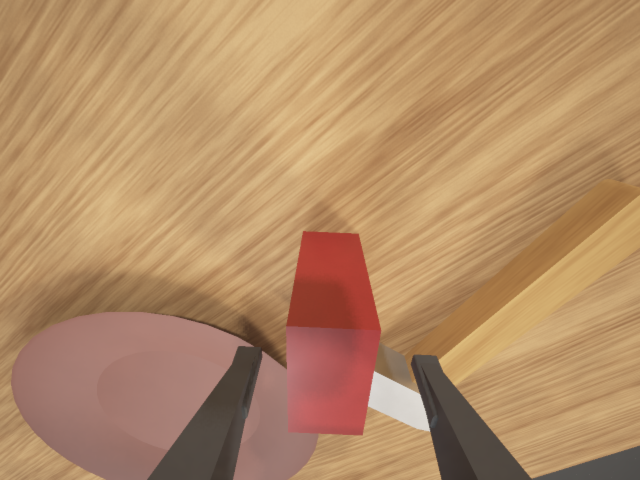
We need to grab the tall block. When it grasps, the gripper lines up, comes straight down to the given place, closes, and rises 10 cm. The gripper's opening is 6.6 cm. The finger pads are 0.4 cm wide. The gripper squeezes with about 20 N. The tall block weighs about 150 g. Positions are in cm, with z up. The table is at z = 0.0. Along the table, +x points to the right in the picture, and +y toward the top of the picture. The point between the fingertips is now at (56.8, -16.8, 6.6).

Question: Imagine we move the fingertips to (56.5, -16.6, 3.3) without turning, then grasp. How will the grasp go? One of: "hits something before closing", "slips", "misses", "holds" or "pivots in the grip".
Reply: holds
